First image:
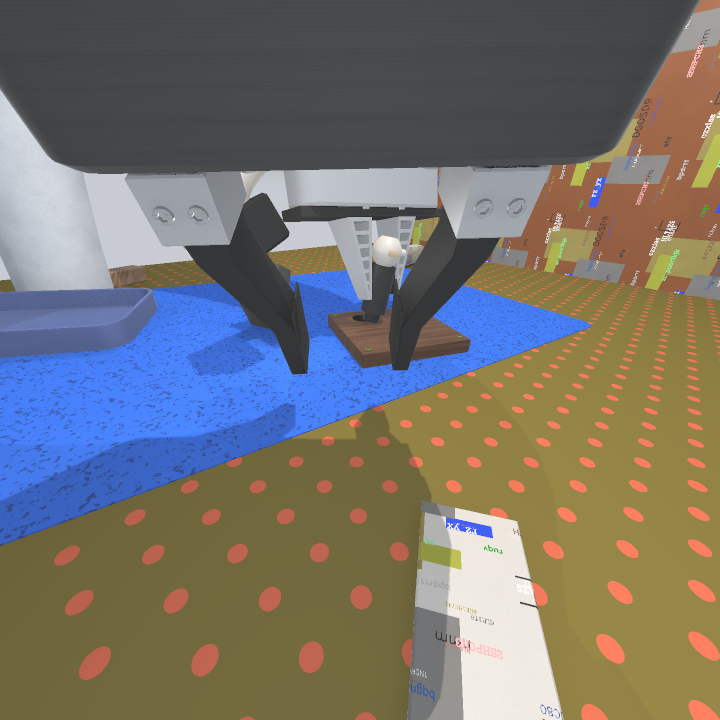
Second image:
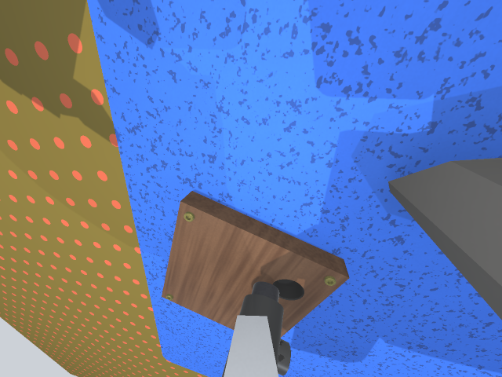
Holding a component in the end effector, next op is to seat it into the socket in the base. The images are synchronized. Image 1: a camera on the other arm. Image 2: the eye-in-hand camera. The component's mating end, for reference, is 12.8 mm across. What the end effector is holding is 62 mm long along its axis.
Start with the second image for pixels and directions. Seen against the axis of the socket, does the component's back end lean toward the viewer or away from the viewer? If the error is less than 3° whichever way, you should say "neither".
away
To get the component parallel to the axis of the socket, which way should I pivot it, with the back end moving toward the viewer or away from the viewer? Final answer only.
toward
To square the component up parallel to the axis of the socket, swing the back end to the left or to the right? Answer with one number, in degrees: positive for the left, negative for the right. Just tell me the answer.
-4
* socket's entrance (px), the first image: (361, 318)
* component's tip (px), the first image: (370, 320)
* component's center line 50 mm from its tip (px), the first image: (386, 253)
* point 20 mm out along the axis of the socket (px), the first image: (362, 293)
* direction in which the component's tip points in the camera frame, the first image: [-0.20, 0.90, 0.40]
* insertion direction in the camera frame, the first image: [-0.04, 0.88, 0.46]
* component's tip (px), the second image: (266, 288)
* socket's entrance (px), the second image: (287, 290)
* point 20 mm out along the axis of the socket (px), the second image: (286, 340)
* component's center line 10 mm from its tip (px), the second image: (261, 311)
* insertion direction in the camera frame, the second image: [0.21, -0.45, 0.87]
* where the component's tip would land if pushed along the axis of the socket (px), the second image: (266, 286)
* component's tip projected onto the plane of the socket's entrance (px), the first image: (370, 321)
